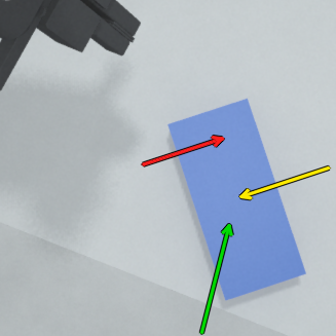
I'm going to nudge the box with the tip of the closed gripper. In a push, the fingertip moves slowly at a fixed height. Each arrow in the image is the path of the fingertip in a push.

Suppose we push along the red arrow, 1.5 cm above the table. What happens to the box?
It slides, and turns clockwise by about 30° (seen from above).
